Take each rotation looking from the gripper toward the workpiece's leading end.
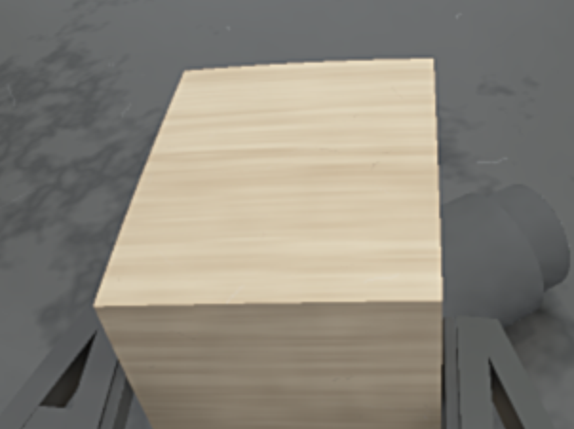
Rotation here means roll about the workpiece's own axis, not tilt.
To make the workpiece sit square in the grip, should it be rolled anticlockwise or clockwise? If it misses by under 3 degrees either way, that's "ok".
Clockwise

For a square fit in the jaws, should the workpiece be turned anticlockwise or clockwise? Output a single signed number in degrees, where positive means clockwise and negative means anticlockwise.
7.2
